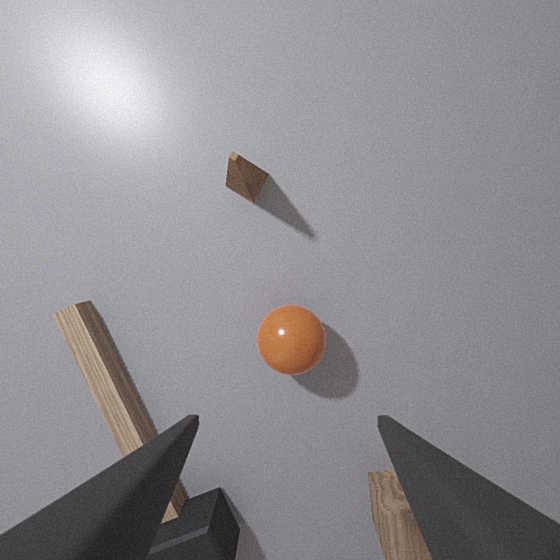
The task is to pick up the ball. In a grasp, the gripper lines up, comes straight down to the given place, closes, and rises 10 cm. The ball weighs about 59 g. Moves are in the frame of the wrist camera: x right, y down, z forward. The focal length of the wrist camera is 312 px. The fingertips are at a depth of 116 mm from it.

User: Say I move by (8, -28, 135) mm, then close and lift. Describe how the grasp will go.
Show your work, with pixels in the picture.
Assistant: Open fingertips: (252, 309) and (335, 309)
Their height above the table: 37 mm
Way in: clear.
The fingers overlap it by 8 mm from their tips.
They meet a corner or a slope.
That's too steep for friction to hold.
Answer: It slips out as the fingers close.
